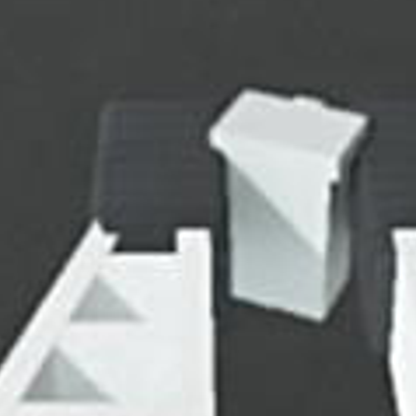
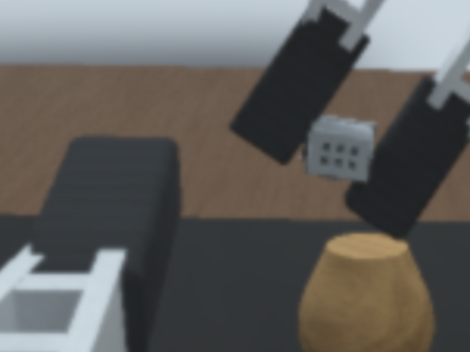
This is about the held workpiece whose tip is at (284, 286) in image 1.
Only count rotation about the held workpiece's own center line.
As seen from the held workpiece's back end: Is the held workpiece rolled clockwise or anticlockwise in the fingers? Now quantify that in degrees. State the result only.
Clockwise, 24°

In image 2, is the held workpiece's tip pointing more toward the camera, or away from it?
Toward

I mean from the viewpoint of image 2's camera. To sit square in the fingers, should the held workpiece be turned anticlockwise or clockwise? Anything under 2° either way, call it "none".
Clockwise

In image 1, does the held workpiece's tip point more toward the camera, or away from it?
Away

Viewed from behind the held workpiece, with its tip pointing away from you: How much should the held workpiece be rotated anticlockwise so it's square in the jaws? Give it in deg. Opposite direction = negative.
24
